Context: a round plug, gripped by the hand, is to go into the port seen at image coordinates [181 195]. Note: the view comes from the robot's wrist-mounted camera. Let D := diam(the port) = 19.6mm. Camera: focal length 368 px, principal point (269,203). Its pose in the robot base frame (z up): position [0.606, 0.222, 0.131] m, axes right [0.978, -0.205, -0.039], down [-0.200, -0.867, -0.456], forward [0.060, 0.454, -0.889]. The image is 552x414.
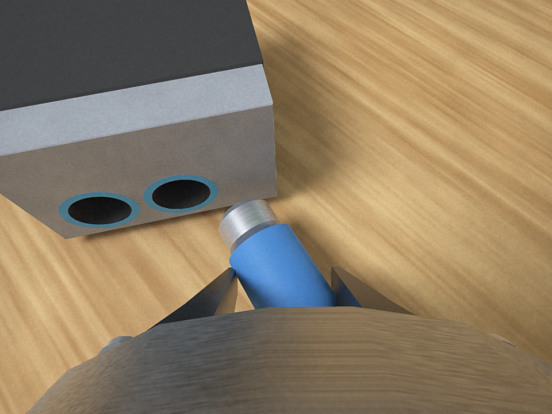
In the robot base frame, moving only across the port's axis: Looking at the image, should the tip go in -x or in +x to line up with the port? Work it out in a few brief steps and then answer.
Move right ≈ -18.3 mm, along [0.99, 0.00, -0.11]
Move away from the camera ≈ 2.0 mm, along [-0.11, 0.00, -0.99]
x: -18.3 × 0.99 + 2.0 × -0.11 = -18.3 mm
Answer: -x
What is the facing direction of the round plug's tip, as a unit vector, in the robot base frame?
[-0.31, 0.95, 0.00]
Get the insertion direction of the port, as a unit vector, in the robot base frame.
[0.00, 1.00, 0.00]
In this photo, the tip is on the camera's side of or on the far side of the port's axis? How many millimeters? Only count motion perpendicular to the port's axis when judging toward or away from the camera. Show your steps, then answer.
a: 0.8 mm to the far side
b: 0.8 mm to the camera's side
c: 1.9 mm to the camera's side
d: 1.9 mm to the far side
Tip at (239,211), port at (181,195)
Gap along the axis ≈ 10.7 mm
Pushed straight in, it lands at (234,184)
Its miss has a component of 2.9 px towards the camera
Scale that way ≈ 1.49 px/mm
Offset = 2.9 / 1.49 = 1.9 mm
Answer: c
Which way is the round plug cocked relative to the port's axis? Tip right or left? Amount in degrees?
Left, 18°
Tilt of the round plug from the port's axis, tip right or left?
Left
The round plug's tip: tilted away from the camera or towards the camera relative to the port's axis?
Away
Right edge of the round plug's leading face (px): (257,203)
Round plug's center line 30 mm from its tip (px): (287,288)
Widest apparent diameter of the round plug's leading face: 40 px
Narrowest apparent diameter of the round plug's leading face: 17 px
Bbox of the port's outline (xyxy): [152, 179, 210, 209]
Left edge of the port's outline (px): (152,199)
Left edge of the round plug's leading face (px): (222,220)
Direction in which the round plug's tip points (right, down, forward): [-0.50, -0.76, 0.41]
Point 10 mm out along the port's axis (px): (184,221)
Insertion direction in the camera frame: [-0.21, -0.87, 0.45]
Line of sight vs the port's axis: 59°
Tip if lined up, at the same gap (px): (184,223)
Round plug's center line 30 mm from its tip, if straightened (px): (257,300)
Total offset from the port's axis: 18.4 mm
